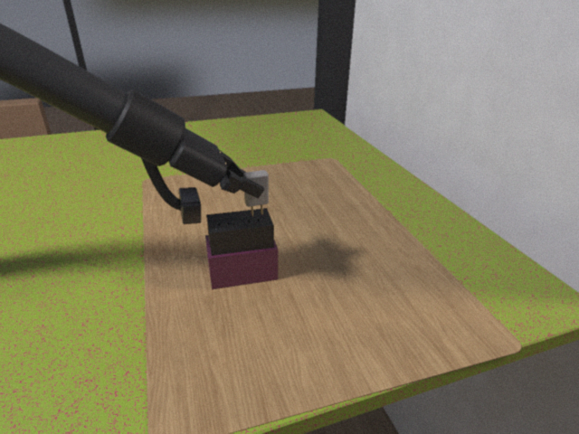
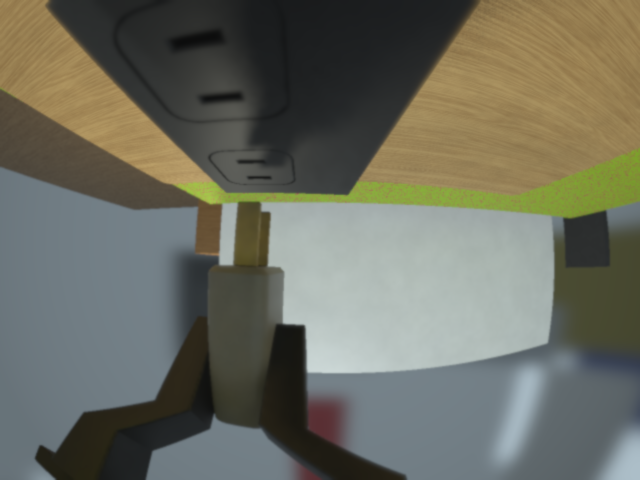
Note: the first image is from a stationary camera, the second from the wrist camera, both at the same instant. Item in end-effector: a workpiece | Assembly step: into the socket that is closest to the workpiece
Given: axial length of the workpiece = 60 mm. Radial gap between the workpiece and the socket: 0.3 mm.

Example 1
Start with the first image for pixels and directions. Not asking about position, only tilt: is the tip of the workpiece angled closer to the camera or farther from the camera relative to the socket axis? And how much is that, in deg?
Farther, 1 degree
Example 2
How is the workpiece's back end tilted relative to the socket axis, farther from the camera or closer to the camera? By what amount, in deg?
Closer, 1 degree
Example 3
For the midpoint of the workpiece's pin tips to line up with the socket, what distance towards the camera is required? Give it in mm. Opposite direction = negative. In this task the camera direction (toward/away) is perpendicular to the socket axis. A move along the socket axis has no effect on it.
1
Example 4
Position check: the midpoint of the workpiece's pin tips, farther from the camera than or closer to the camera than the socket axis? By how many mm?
Farther, 1 mm
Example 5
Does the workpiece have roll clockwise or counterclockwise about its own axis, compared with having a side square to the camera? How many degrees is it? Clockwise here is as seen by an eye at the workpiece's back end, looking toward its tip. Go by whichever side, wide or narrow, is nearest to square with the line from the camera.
Unclear from this view: probably between 5 degrees counterclockwise and 47 degrees counterclockwise. I'd look again from closer, or from another side.
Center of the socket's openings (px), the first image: (253, 220)
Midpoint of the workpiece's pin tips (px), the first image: (257, 214)
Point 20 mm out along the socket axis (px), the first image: (253, 207)
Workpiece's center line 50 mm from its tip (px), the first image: (256, 180)
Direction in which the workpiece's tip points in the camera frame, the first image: [-0.02, 0.83, 0.55]
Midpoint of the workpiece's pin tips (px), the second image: (255, 207)
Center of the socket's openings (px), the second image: (255, 170)
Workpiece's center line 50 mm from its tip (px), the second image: (251, 375)
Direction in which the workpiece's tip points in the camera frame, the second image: [0.04, -0.99, 0.09]
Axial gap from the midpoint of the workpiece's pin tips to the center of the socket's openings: 9 mm
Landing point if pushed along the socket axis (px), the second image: (258, 176)
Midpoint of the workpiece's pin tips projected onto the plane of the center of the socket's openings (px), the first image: (257, 220)
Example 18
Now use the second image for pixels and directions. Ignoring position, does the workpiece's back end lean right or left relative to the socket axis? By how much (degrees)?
Left, 1 degree
